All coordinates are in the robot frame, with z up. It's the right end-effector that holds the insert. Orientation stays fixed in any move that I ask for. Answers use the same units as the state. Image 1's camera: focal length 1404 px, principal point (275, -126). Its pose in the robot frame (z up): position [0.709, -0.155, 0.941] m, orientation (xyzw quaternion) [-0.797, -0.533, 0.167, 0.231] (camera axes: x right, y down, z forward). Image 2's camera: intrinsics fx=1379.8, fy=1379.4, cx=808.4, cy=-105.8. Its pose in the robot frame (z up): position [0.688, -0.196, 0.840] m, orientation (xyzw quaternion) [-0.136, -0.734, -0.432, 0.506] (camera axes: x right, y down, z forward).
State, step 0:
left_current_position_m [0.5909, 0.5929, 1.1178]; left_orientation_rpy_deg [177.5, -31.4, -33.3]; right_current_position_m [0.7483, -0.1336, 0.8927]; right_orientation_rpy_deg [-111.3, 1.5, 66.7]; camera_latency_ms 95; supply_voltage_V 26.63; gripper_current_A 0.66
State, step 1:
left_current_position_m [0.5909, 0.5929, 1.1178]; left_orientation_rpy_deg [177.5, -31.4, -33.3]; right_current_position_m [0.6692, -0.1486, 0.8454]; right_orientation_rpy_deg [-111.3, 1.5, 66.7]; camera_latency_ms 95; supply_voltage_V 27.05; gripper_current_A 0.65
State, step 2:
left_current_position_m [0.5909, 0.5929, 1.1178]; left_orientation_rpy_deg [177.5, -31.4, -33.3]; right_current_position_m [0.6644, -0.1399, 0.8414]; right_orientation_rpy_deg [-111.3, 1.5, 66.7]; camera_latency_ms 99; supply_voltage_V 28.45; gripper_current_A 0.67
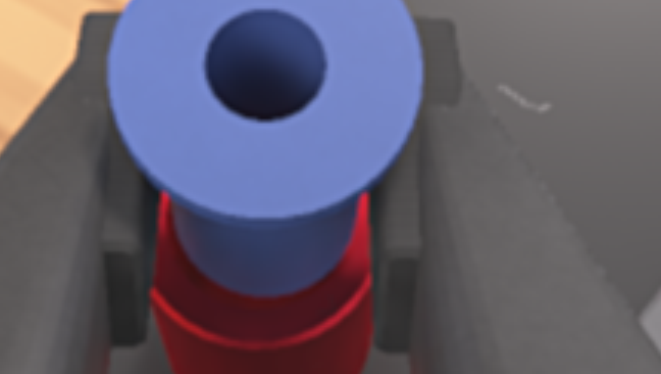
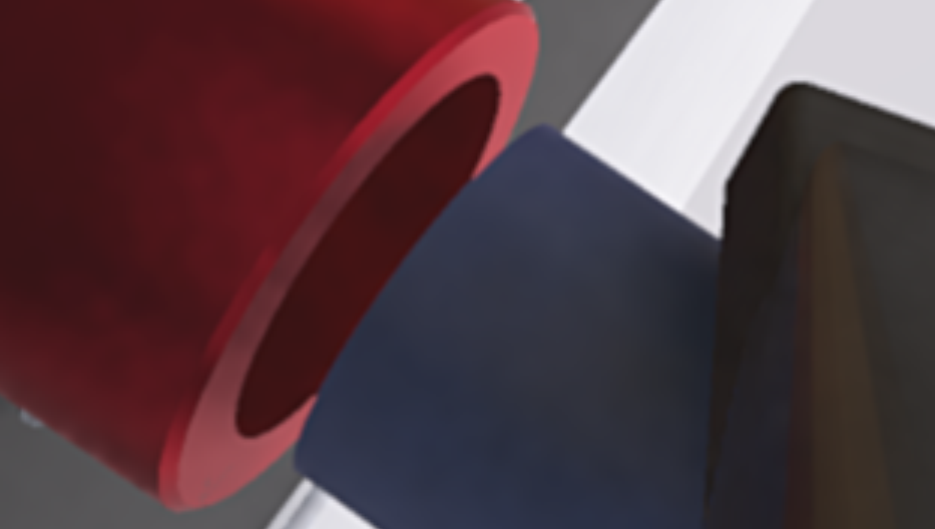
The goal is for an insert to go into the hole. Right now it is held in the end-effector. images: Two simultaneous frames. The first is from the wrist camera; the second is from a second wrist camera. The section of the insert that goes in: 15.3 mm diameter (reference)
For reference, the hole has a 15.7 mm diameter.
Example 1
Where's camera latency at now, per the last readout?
99 ms

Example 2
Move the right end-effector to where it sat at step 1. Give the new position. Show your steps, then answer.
Now at [0.6644, -0.1399, 0.8414]
Move by [0.0048, -0.0087, 0.0040]
x: 0.6644 + 0.0048 = 0.6692
y: -0.1399 - 0.0087 = -0.1486
z: 0.8414 + 0.0040 = 0.8454
Answer: [0.6692, -0.1486, 0.8454]

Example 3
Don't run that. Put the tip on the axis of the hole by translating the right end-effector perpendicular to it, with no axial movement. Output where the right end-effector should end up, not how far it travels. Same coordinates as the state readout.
[0.6644, -0.1406, 0.8414]
